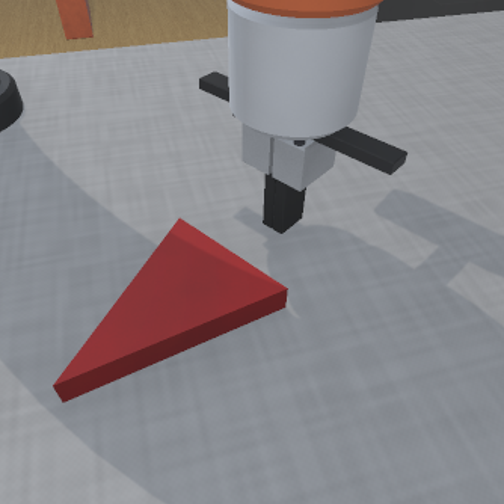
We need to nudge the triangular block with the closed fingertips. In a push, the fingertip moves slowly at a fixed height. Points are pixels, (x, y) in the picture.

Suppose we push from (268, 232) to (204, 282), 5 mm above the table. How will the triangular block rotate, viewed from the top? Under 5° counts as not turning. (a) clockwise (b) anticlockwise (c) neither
c
